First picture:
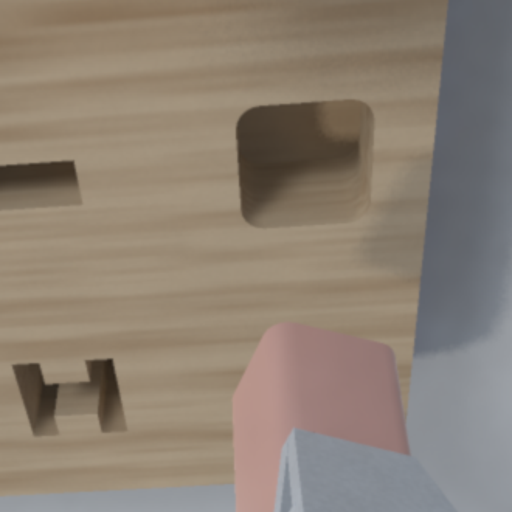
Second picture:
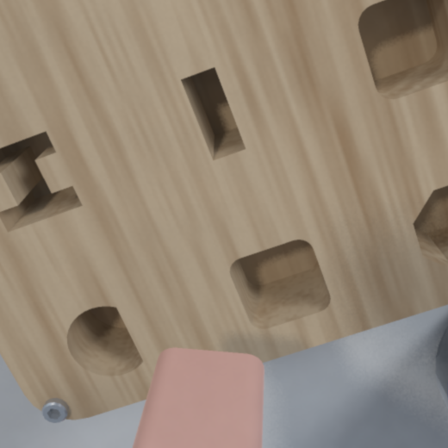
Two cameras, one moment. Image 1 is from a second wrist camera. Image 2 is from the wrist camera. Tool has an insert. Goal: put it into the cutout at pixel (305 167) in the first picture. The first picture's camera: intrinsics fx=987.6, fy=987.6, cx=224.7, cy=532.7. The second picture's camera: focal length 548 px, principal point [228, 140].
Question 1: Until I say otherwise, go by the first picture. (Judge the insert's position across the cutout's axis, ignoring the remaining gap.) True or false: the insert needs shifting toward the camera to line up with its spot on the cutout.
True
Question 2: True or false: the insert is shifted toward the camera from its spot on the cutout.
False
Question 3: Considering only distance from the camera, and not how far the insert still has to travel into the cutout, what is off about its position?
It is too far from the camera
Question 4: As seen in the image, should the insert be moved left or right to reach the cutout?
Right
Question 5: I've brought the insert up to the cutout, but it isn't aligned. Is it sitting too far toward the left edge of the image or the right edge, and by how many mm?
The left edge, 2.2 mm
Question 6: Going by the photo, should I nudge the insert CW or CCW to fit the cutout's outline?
Nudge it 22° CCW.
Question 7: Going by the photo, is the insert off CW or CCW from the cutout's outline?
It's off 22° CW.
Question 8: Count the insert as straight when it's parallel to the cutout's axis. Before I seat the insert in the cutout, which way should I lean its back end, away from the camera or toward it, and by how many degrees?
Toward the camera, by 6 degrees.
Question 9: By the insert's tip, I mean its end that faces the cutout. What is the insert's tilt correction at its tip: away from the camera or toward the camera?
The tip needs 6° away from the camera.
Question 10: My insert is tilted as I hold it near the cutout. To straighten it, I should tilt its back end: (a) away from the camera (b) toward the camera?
b
